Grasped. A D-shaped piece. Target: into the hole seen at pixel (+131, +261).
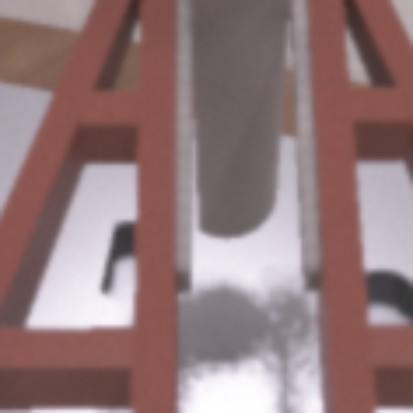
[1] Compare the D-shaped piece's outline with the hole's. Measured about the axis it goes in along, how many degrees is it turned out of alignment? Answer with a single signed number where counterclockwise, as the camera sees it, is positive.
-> +12 degrees
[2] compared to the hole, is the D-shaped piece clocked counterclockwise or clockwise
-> counterclockwise
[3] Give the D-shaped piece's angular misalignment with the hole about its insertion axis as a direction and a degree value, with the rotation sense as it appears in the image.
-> anticlockwise 12 deg
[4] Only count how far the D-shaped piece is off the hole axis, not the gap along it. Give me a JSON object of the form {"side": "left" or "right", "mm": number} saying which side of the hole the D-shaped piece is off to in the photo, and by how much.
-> {"side": "right", "mm": 11.8}
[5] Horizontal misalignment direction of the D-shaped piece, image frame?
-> right
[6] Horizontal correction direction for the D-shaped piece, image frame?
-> left
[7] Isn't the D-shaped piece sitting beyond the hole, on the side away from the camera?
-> No
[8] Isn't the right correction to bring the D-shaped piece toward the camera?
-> No
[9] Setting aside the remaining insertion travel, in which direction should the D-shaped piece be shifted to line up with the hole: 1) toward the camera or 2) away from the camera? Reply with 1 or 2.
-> 2
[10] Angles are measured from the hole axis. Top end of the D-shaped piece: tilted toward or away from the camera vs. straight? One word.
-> away
